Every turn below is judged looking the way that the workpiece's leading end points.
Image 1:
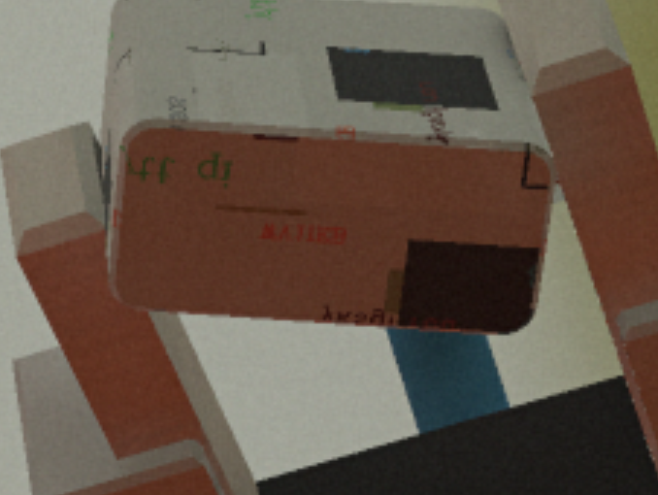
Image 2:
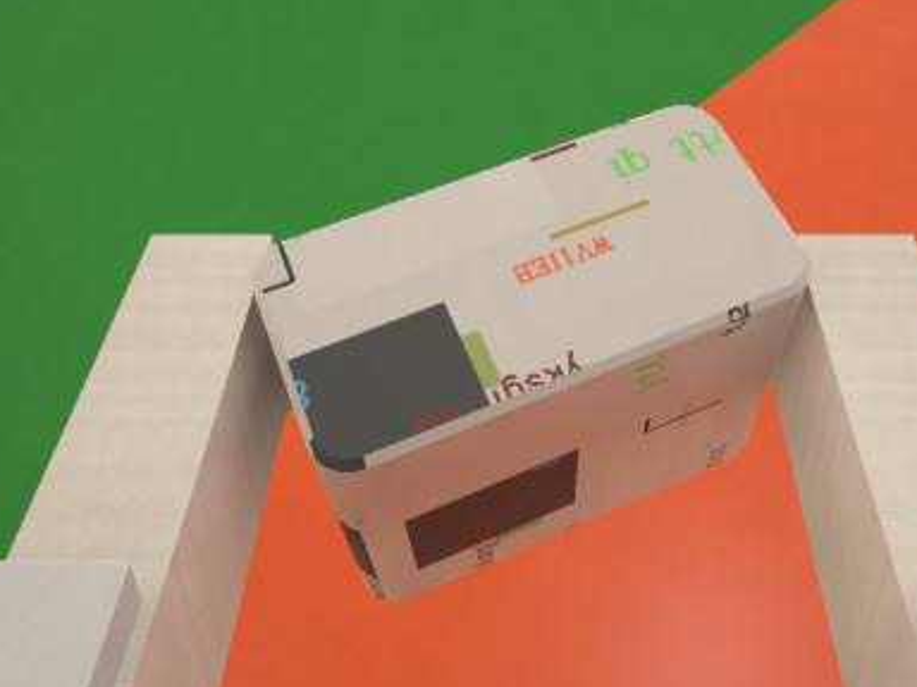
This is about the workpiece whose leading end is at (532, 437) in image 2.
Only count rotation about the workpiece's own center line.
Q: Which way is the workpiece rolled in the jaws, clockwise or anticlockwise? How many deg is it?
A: 24 degrees anticlockwise
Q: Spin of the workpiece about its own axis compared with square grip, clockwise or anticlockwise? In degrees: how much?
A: 24 degrees anticlockwise
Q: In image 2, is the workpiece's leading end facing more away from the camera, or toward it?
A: away
